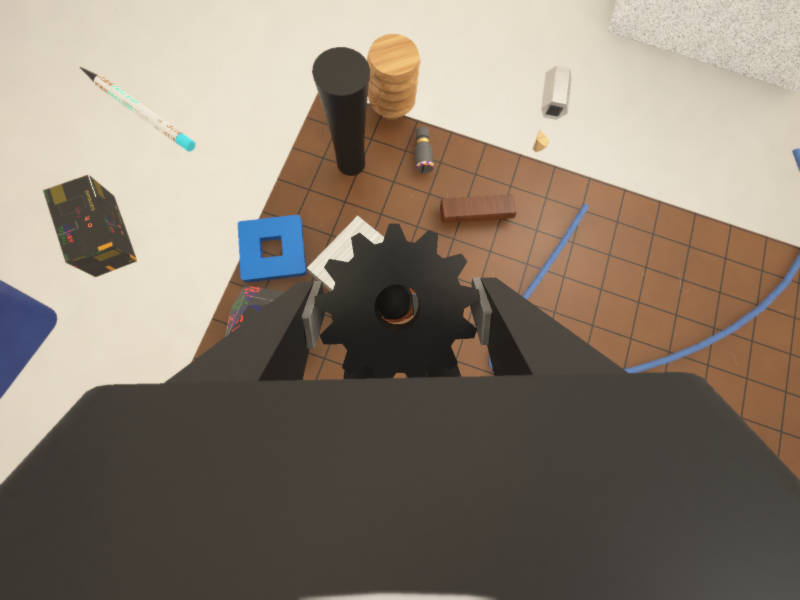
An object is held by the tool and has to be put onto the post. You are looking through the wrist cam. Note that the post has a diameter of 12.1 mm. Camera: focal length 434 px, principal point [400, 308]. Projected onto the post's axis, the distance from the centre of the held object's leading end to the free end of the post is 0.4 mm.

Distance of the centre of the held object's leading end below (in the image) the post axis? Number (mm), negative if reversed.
1.0
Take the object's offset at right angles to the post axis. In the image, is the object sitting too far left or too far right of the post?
Right
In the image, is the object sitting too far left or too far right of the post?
Right
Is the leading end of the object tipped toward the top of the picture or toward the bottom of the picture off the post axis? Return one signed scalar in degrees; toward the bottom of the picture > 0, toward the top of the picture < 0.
1
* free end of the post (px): [392, 300]
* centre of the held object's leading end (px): [397, 303]
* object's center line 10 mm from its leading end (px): [397, 306]
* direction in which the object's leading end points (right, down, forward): [-0.01, -0.09, 1.00]
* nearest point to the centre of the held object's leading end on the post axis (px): [392, 300]
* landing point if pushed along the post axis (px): [397, 303]
